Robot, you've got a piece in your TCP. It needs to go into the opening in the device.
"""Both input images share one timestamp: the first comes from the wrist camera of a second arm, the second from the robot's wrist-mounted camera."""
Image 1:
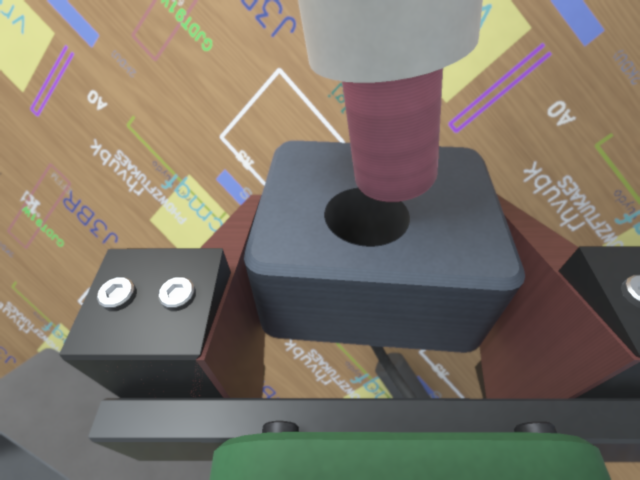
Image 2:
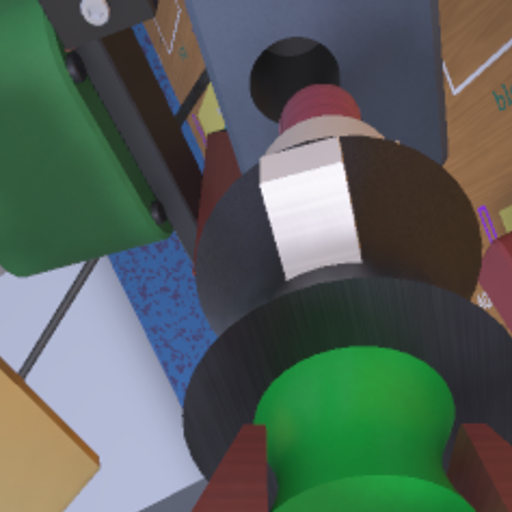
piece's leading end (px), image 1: (395, 177)
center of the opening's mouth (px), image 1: (366, 214)
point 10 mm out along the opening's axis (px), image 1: (371, 172)
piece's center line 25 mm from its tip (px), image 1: (389, 28)
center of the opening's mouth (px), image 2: (294, 83)
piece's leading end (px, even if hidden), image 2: (319, 125)
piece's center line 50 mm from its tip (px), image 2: (338, 288)
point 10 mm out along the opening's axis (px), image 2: (296, 117)
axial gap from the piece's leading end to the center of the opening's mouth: 6.8 mm
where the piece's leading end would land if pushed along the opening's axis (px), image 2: (318, 102)
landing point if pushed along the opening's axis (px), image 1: (390, 204)
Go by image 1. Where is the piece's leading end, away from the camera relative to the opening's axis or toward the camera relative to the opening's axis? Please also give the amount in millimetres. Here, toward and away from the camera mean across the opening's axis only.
away, 3.9 mm
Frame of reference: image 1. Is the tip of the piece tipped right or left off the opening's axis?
right
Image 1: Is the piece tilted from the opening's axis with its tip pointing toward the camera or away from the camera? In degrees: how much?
toward, 0.7°
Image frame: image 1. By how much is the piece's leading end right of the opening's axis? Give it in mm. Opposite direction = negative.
4.2
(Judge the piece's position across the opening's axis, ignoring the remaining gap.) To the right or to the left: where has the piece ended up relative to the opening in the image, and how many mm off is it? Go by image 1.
To the right, 4.2 mm
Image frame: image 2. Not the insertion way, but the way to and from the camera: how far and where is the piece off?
4.2 mm too far from the camera
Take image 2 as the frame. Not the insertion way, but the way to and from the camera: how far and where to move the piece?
4.2 mm closer to the camera
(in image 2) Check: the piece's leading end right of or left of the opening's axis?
right
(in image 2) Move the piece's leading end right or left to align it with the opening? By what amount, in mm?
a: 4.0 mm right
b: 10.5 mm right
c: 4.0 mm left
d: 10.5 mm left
c
